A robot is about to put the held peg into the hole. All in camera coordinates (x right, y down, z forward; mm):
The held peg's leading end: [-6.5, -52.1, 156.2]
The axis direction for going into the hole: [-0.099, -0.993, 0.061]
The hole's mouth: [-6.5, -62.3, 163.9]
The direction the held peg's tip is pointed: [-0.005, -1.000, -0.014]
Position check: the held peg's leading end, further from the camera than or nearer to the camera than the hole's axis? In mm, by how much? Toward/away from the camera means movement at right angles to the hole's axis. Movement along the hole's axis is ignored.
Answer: nearer, 7 mm
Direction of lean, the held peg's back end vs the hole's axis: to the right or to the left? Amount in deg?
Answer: left, 5°
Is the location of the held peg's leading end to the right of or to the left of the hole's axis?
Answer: left
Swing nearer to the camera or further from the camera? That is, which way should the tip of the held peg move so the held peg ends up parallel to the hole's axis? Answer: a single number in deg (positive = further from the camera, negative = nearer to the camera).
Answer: 4
